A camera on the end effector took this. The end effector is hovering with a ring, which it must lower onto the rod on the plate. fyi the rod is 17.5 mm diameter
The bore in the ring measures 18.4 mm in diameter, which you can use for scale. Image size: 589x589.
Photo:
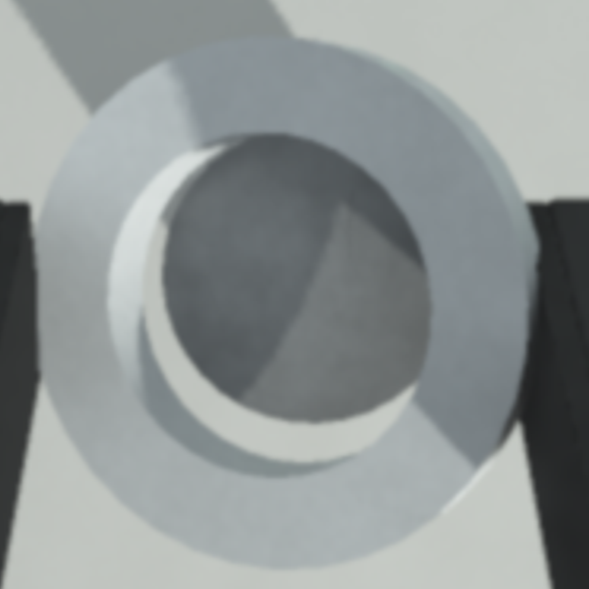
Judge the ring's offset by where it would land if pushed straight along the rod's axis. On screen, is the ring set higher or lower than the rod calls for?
lower
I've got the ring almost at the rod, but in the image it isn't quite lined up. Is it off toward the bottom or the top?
bottom
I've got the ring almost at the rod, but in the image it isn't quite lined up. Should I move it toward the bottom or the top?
top
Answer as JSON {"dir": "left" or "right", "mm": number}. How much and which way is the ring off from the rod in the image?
{"dir": "left", "mm": 1.2}
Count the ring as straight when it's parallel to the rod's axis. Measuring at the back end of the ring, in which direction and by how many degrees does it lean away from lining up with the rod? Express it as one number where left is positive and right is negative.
+21°
